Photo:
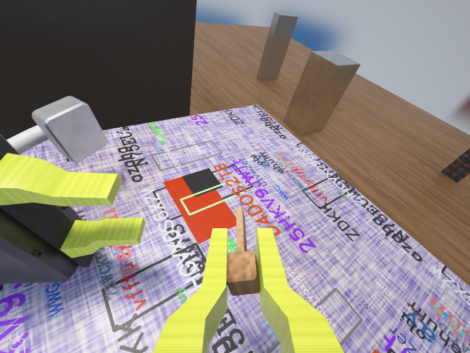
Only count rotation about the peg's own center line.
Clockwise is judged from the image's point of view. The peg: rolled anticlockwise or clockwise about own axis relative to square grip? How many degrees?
11° anticlockwise
